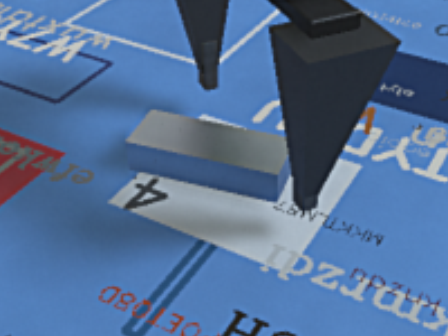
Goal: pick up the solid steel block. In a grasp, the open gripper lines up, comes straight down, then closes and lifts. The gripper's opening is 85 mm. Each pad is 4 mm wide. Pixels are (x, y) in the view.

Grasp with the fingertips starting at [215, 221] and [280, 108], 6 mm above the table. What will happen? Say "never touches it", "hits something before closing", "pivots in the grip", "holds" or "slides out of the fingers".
holds
